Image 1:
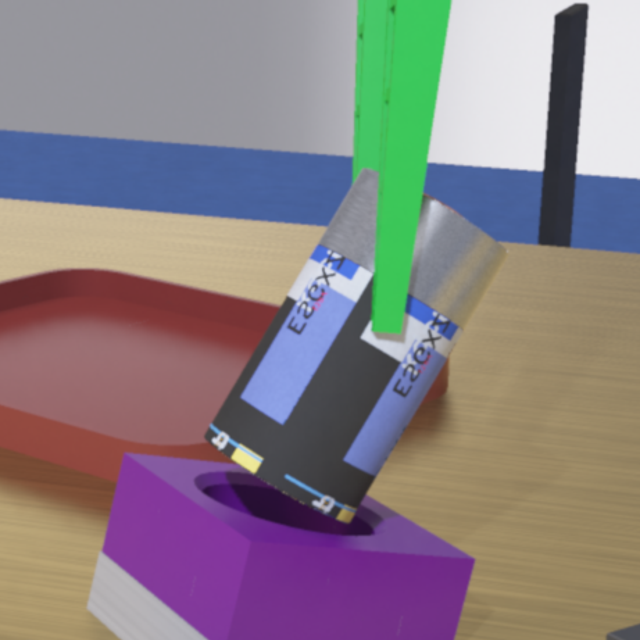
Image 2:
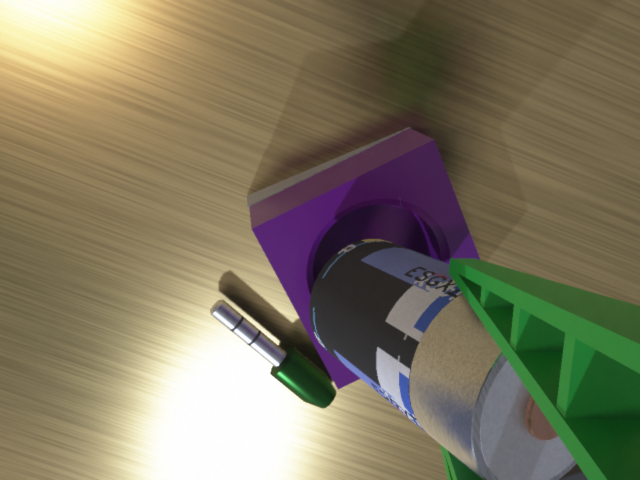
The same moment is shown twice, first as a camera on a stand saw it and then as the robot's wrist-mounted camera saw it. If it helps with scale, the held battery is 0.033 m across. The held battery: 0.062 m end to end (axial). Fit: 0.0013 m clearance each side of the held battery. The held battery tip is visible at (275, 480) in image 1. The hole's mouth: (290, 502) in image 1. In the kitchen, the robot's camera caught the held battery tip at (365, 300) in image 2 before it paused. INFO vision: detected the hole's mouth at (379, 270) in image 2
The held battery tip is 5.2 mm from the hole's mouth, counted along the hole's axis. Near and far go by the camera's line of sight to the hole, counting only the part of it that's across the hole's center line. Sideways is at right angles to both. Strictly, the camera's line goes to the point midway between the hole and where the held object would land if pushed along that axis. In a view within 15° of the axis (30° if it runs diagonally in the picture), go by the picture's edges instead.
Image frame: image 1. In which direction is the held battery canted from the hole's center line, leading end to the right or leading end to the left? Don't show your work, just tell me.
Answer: Left
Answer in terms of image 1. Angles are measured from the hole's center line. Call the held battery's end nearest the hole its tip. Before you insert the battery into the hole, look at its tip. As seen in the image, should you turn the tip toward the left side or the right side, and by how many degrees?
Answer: The right side, 16.9 degrees
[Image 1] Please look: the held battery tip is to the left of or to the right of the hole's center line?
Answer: Left
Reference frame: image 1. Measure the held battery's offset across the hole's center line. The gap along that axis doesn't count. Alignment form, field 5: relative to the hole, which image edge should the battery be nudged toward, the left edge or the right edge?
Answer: Right edge
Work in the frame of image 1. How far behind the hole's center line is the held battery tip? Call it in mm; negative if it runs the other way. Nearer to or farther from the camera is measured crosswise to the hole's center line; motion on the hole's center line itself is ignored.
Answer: -7
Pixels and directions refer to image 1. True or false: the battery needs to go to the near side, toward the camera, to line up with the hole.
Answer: False
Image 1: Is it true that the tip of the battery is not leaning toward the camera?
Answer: No
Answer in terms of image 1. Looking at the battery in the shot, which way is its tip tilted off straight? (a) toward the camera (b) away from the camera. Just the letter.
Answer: a
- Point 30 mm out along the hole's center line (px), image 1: (326, 357)
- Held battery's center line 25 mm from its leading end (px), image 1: (341, 370)
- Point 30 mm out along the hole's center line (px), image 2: (412, 319)
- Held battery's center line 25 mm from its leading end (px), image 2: (422, 332)
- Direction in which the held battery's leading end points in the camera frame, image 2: [-0.44, -0.20, 0.88]
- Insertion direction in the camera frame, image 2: [-0.14, -0.32, 0.94]
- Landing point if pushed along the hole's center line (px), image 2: (361, 292)
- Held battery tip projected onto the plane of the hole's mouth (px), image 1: (269, 505)
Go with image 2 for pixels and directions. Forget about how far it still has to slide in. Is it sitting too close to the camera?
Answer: No
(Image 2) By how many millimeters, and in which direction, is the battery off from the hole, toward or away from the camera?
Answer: 3 mm away from the camera
